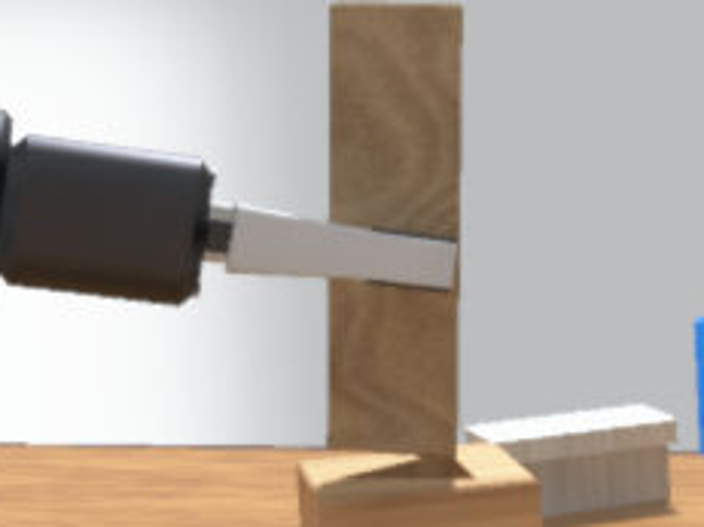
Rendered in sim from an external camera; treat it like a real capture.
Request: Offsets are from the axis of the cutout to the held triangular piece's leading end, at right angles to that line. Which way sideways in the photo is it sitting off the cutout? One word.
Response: left
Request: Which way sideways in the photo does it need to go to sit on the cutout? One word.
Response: right
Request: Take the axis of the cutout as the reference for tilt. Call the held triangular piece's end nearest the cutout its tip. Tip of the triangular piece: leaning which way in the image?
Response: Left
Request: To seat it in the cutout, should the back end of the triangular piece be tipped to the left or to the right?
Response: left
